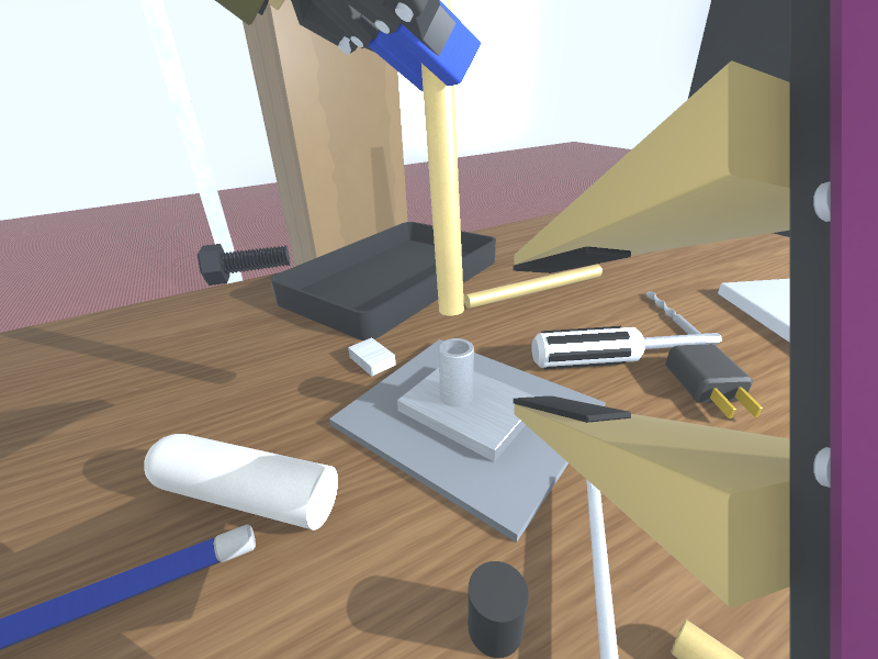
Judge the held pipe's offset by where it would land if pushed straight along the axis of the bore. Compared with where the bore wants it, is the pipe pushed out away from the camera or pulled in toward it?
Pulled in
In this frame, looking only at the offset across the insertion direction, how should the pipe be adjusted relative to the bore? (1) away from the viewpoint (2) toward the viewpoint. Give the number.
1
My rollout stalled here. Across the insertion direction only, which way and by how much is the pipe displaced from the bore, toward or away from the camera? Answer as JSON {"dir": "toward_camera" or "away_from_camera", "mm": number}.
{"dir": "toward_camera", "mm": 6.6}
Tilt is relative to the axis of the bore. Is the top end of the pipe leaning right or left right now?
Left
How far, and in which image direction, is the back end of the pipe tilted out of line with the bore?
2° to the left
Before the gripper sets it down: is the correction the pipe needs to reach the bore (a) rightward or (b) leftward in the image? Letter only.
a
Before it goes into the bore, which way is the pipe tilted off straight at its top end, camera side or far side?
Far side
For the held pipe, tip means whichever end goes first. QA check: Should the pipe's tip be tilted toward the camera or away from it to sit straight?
The tip should be tilted 4° away from the camera.
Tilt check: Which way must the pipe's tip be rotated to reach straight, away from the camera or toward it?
The tip must be rotated 4° away from the camera.
